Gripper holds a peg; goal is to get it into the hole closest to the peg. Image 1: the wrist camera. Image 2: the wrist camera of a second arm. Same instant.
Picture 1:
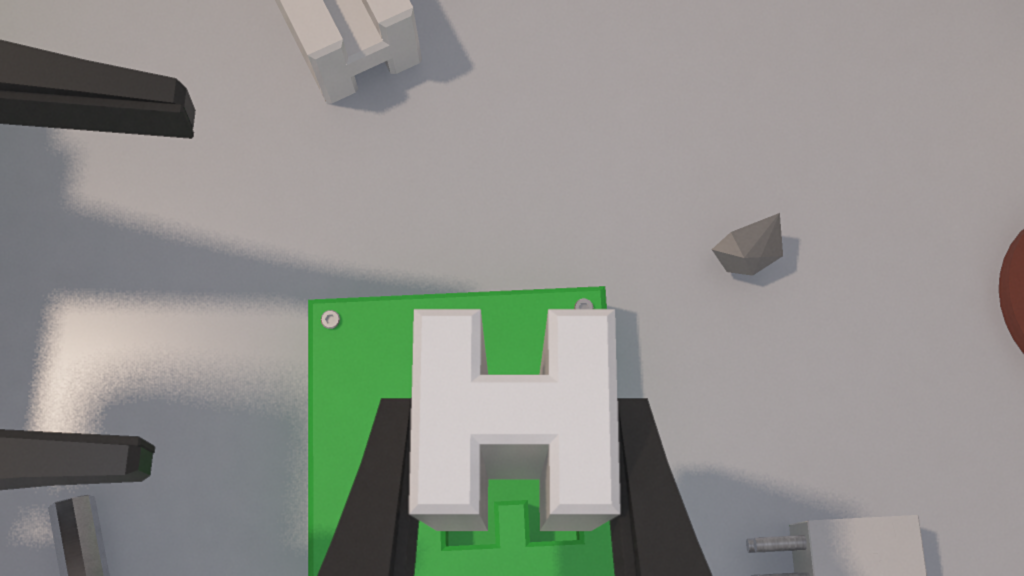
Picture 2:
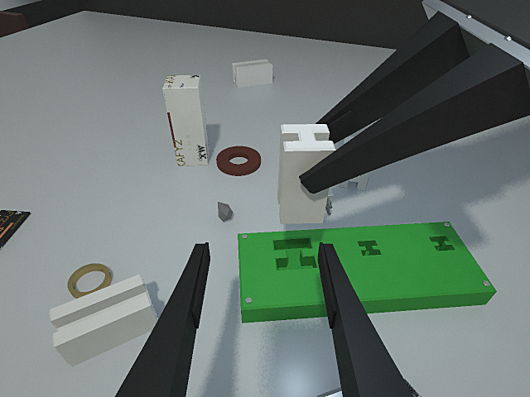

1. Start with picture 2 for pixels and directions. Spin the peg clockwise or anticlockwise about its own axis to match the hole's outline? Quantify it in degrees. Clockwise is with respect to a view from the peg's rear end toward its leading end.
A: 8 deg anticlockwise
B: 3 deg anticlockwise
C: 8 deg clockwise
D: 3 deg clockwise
B
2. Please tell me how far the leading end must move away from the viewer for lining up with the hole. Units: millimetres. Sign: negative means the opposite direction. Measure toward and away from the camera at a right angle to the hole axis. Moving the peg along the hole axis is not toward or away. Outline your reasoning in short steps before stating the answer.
Leading end at [298, 210], hole at [294, 252]
Gap along the axis ≈ 42.8 mm
Pushed straight in, it lands at [294, 251]
Its miss has a component of 0.9 px away from the viewer
Scale that way ≈ 1.02 px/mm
Offset = 0.9 / 1.02 = 0.9 mm
Final answer: -0.9
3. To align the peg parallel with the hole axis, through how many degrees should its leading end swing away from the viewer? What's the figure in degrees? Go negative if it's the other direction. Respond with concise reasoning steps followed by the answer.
If it were straight, the peg would be seen about 47° from end-on
It's seen about 47° from end-on
Its rear end leans 47 - 47 = 0°
Final answer: 0
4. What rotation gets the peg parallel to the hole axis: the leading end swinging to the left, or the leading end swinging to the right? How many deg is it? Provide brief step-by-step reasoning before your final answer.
Leading end at [298, 210]
50 mm back along its center line: [305, 146]
If it were straight, that would be at [305, 146]
The difference has a component of 0.0 px to the left
At about 1.77 px/mm, that's 0.0 / 1.77 = 0.0 mm
Its rear end leans asin(0.0 / 50) = 0° that way
Final answer: 0 deg
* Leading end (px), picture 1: [513, 454]
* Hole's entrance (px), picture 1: [509, 475]
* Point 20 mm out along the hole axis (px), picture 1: [509, 466]
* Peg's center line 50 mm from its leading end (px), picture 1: [514, 415]
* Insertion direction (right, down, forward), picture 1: [0.00, 0.25, 0.97]
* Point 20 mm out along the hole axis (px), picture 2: [296, 234]
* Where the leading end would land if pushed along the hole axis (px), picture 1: [513, 475]
